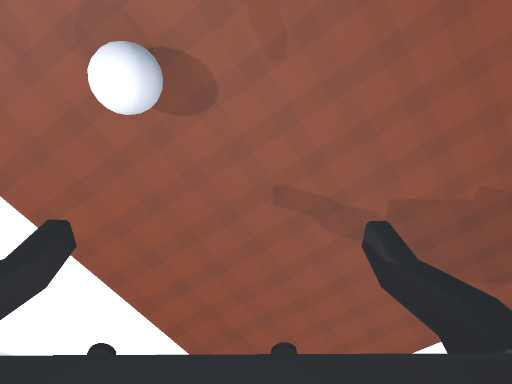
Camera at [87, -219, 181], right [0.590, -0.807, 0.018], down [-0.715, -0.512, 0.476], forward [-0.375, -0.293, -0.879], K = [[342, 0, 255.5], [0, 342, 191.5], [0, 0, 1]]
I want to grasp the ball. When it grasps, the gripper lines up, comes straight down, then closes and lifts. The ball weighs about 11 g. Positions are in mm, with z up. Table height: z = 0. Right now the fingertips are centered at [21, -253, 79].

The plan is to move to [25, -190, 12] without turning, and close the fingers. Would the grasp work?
Yes

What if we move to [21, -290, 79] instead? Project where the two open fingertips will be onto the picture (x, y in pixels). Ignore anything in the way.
[165, 279] and [430, 280]

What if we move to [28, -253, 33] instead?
[123, 167] and [345, 169]

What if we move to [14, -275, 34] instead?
[150, 212] and [358, 213]
